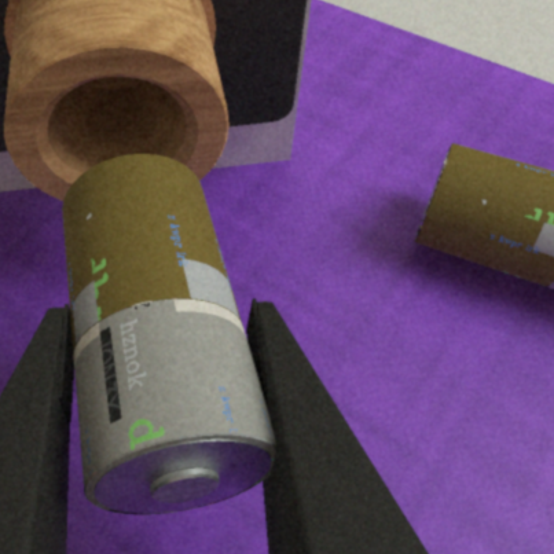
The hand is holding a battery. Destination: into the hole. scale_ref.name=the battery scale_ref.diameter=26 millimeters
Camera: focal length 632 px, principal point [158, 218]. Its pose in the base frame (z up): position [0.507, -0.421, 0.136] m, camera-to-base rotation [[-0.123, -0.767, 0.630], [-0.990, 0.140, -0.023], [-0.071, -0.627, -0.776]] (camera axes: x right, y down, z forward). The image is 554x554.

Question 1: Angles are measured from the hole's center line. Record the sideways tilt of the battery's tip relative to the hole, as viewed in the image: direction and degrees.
Left, 4°
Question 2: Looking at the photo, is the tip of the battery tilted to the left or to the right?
To the left.
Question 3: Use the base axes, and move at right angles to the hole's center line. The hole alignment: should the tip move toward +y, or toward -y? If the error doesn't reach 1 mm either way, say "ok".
+y
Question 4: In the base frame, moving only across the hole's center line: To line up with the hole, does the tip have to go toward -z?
no
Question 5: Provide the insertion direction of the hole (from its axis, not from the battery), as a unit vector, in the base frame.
[1.00, -0.04, 0.00]
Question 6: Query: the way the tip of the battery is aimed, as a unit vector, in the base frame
[1.00, 0.04, -0.05]
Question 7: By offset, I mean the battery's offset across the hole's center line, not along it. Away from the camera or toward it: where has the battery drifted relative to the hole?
Away from it
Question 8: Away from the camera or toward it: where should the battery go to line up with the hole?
Toward it
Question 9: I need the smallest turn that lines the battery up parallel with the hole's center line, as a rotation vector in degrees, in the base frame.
[0, -3, -4]
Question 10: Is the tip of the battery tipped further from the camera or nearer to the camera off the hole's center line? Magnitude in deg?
3 deg further
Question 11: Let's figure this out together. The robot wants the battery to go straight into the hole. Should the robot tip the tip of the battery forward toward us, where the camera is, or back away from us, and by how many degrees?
Forward toward us, 3 degrees.
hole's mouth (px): [118, 139]
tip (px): [133, 206]
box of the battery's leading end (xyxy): [62, 152, 202, 251]
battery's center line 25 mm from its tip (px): [154, 320]
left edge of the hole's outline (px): [48, 144]
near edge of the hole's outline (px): [113, 84]
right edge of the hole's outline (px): [187, 135]
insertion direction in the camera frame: [-0.08, -0.77, 0.63]
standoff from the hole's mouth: 12.3 mm
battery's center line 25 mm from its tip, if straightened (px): [142, 325]
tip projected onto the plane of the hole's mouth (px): [129, 158]
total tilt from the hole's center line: 5 deg
